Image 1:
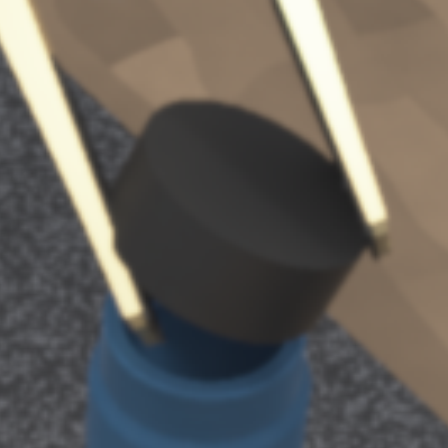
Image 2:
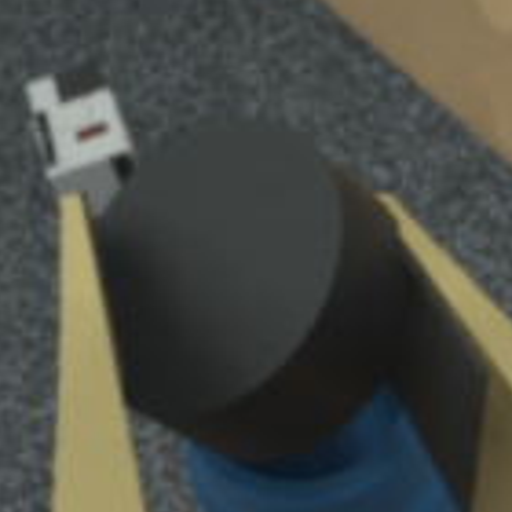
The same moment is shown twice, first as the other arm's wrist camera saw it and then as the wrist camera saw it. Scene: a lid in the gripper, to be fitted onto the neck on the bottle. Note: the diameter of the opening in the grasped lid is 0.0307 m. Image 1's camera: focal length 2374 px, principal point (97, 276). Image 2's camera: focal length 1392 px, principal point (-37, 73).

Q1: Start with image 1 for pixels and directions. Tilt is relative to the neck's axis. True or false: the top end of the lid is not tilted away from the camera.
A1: False
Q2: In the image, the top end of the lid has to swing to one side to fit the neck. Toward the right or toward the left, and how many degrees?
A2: Toward the left, 22°
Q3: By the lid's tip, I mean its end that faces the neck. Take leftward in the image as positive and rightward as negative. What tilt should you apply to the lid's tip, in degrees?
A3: -22°
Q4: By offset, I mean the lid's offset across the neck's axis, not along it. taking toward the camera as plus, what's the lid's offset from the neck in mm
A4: +1.3 mm
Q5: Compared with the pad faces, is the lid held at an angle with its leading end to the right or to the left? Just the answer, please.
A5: left
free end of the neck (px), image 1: (205, 317)
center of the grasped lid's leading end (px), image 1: (212, 257)
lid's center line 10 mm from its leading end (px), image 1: (244, 204)
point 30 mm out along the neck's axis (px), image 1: (219, 168)
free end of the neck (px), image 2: (297, 386)
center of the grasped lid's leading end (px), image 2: (275, 311)
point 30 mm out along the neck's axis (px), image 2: (245, 235)
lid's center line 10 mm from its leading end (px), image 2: (222, 276)
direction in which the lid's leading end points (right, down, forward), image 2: [0.69, 0.48, 0.55]
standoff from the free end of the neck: 13.9 mm
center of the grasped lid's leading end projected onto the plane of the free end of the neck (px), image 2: (297, 377)
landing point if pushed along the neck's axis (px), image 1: (206, 324)
